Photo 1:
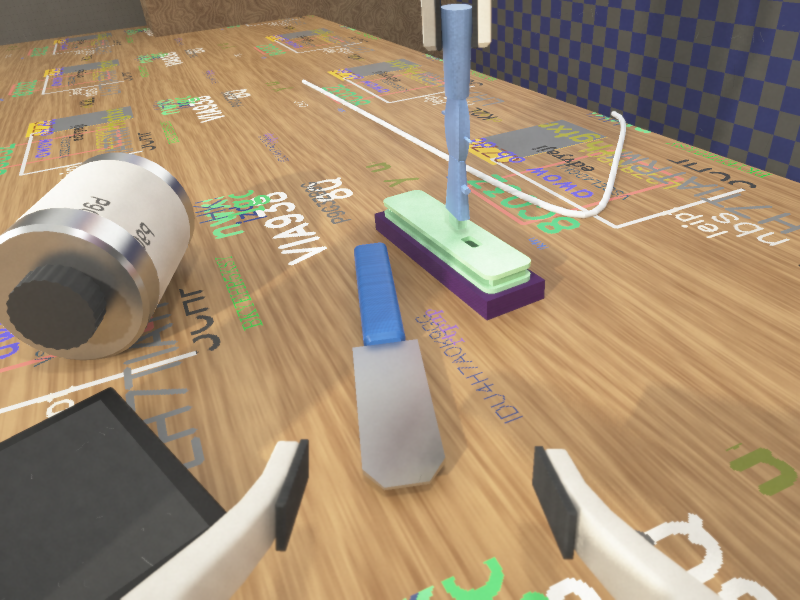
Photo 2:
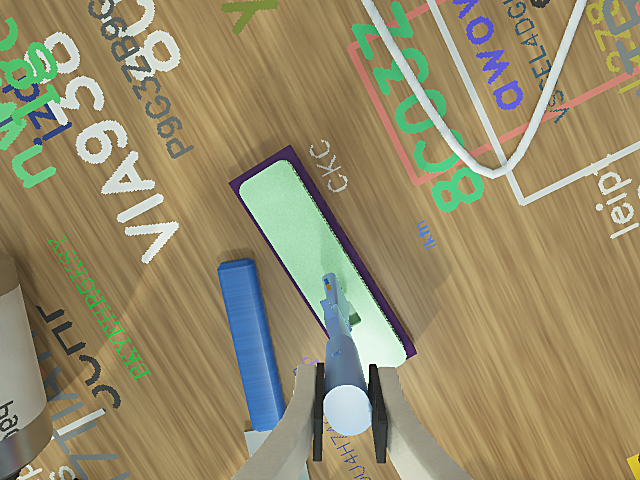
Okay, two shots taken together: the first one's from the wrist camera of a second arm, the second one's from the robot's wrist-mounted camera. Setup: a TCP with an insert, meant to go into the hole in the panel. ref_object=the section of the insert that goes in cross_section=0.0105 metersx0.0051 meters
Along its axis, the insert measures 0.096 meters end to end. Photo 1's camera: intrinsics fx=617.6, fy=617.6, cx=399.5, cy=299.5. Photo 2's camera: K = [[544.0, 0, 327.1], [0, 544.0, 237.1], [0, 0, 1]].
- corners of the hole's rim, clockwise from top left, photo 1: (459, 239), (470, 235), (484, 244), (473, 248)
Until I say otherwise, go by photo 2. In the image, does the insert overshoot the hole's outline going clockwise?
Yes.
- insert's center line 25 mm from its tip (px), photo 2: (337, 309)
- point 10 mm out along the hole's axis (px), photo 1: (471, 222)
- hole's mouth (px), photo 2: (349, 313)
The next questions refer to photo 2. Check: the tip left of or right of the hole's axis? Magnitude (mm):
5.4 mm left
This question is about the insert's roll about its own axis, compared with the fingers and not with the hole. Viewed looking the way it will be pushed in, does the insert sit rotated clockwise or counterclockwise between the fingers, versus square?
counterclockwise
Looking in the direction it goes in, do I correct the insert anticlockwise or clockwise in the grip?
clockwise
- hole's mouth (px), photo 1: (471, 241)
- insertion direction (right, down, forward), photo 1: [0.08, 0.84, 0.53]
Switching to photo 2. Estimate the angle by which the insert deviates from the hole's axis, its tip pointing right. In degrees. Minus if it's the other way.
-1
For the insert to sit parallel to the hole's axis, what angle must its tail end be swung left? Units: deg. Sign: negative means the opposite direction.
1
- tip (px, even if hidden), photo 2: (335, 288)
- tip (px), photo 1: (457, 224)
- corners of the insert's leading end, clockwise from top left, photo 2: (325, 280), (335, 275), (345, 296), (334, 300)
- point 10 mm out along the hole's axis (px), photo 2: (350, 321)
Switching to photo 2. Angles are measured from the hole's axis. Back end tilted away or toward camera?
away
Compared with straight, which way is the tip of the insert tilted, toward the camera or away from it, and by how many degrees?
Toward the camera, 2°
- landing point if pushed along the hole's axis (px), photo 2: (335, 286)
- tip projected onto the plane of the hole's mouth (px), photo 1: (457, 230)
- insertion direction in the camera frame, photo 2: [0.00, -0.19, 0.98]
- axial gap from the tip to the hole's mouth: 3.0 mm
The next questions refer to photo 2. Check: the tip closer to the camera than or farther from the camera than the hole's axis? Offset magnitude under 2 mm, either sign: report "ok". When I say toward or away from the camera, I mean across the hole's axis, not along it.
closer
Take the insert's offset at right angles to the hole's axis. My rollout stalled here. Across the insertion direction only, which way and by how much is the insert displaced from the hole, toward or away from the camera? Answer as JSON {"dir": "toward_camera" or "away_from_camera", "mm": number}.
{"dir": "toward_camera", "mm": 12.9}
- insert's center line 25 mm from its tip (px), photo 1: (457, 176)
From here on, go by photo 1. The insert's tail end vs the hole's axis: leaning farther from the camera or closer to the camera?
closer
